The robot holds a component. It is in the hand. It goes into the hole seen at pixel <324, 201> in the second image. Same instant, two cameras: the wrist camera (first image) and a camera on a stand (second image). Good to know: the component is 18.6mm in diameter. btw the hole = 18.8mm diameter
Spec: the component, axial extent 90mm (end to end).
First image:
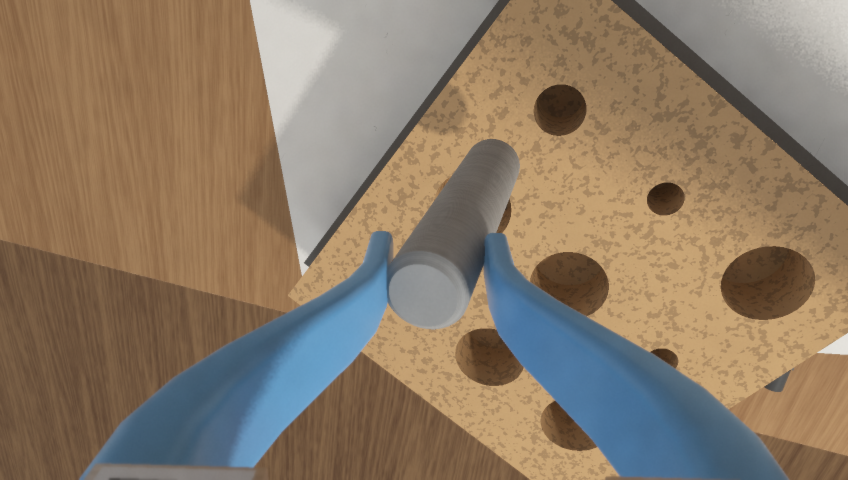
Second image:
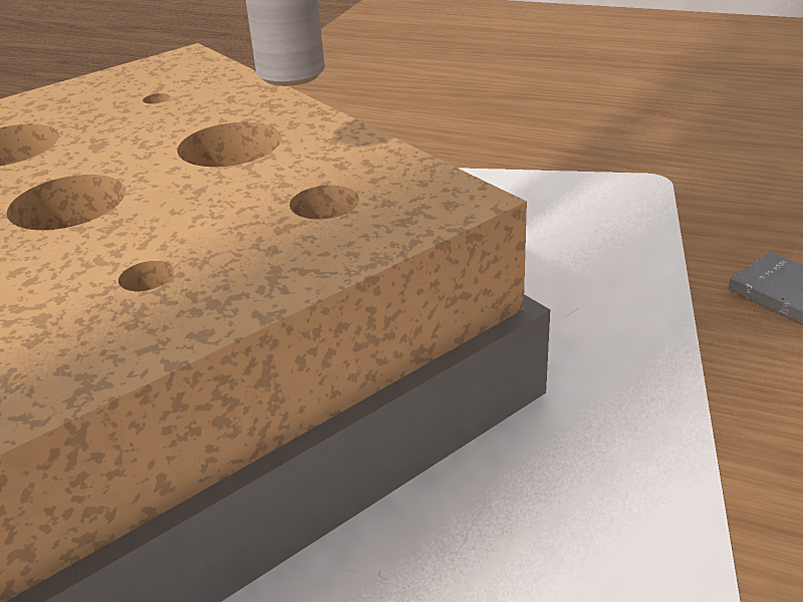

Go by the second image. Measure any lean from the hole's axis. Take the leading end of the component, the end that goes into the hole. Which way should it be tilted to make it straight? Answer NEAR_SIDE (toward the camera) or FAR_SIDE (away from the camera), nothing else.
FAR_SIDE
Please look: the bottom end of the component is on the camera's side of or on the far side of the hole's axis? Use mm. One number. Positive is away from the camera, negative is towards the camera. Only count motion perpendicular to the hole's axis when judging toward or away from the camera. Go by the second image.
24.0
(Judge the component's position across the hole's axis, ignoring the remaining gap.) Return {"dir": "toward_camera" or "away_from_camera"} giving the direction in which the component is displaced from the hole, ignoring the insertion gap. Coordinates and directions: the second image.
{"dir": "away_from_camera"}
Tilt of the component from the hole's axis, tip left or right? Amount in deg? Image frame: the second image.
0.8° left
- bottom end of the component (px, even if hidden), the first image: (493, 164)
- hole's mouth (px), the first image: (559, 110)
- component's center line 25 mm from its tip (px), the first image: (480, 188)
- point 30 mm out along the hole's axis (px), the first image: (557, 131)
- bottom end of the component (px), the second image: (291, 76)
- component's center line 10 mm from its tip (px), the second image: (287, 40)
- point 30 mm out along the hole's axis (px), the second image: (311, 95)
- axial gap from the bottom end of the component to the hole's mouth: 26.4 mm
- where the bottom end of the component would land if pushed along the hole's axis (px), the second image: (303, 164)
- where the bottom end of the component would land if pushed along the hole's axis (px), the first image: (501, 143)
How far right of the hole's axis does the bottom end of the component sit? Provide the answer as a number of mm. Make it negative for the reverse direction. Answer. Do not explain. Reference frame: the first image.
-20.3
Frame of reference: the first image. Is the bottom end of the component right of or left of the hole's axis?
left
